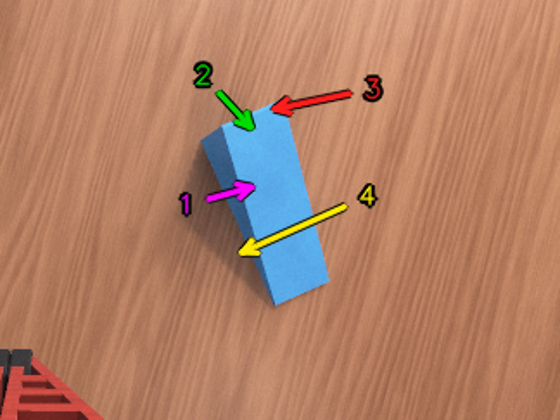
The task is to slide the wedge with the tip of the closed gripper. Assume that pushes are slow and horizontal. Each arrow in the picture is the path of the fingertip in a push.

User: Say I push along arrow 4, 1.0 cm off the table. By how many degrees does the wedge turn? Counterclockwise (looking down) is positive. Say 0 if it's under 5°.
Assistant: -46
